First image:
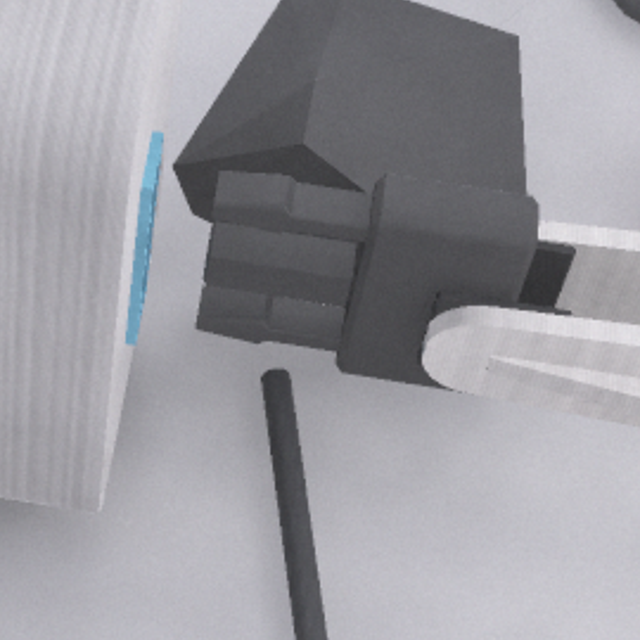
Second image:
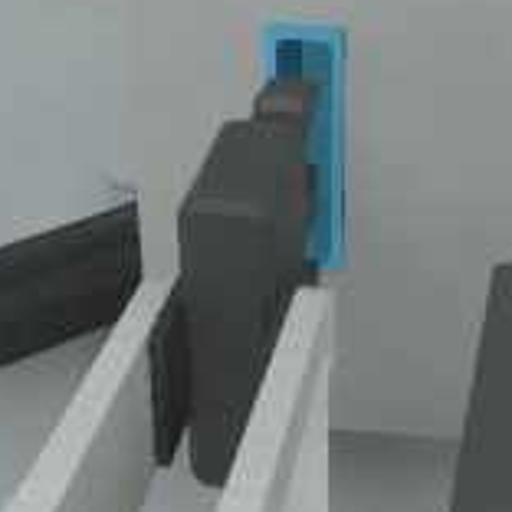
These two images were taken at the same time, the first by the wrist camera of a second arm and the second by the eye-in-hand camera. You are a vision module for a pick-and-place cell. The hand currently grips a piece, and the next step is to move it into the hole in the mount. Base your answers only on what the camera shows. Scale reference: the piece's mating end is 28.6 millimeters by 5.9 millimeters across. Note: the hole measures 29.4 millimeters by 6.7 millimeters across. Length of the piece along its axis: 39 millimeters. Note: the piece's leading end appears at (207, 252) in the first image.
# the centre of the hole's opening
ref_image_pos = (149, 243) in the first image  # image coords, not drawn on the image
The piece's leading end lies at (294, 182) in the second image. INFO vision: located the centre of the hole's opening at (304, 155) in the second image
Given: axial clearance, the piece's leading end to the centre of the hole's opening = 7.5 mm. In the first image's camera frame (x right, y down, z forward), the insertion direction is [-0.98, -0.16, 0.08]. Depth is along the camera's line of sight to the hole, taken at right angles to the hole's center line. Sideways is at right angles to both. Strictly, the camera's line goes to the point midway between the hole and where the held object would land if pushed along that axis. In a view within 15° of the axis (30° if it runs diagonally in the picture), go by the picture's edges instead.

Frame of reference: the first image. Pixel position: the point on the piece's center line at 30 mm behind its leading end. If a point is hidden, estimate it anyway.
(441, 289)
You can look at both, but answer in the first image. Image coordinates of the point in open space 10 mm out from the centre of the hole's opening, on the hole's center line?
(226, 255)
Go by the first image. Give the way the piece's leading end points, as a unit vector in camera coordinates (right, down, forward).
[-0.98, -0.16, 0.08]
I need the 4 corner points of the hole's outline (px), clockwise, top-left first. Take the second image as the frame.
(275, 37), (332, 41), (331, 264), (278, 260)
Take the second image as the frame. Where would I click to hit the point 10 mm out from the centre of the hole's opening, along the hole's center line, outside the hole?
(290, 191)
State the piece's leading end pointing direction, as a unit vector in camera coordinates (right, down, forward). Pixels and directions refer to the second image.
[0.08, -0.51, 0.86]
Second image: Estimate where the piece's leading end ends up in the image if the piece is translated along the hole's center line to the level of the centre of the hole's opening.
(304, 155)
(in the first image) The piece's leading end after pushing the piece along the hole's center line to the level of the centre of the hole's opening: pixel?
(149, 243)
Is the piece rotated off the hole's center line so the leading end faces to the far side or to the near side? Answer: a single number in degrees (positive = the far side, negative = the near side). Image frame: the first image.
0
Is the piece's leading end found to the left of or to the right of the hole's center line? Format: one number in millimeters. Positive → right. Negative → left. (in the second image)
0
